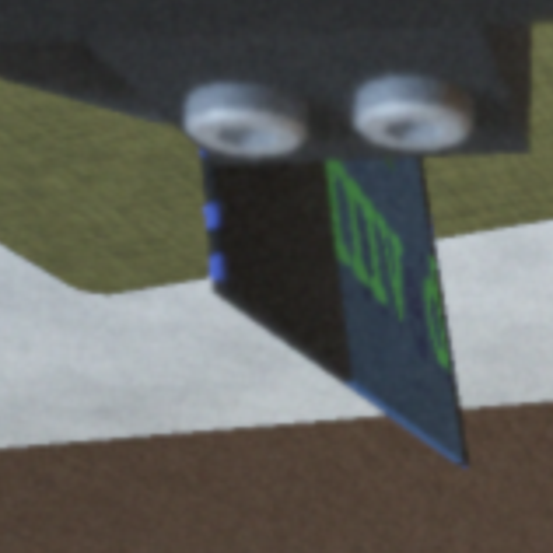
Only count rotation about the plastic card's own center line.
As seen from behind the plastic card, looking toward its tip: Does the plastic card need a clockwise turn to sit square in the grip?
yes
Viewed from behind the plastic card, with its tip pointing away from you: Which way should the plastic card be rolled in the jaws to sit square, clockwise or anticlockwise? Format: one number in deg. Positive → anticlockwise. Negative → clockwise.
-10.7
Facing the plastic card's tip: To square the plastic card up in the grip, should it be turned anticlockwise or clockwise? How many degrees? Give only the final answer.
10.7° anticlockwise
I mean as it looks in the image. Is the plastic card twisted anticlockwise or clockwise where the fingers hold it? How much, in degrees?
10.7° anticlockwise
